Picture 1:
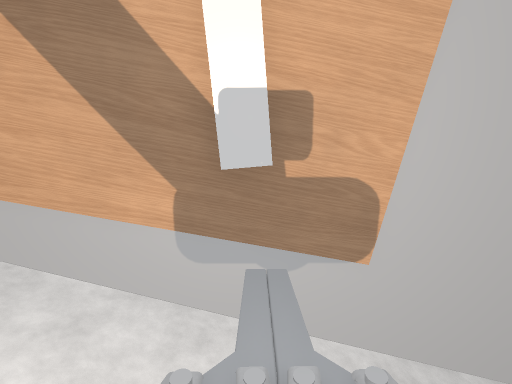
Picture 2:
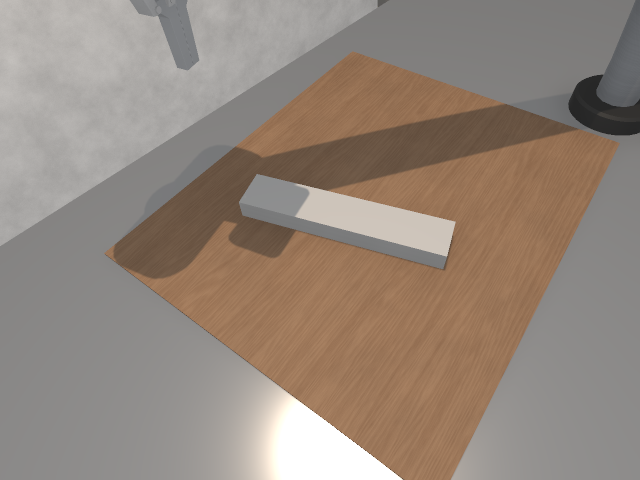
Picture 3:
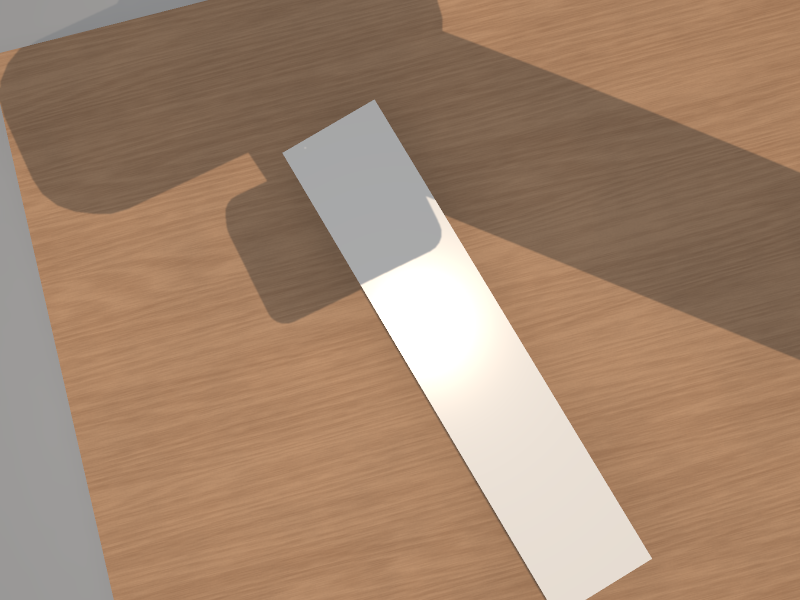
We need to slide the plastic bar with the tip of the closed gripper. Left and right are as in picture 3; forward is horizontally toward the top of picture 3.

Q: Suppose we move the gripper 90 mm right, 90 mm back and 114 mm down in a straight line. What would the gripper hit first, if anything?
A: Nothing
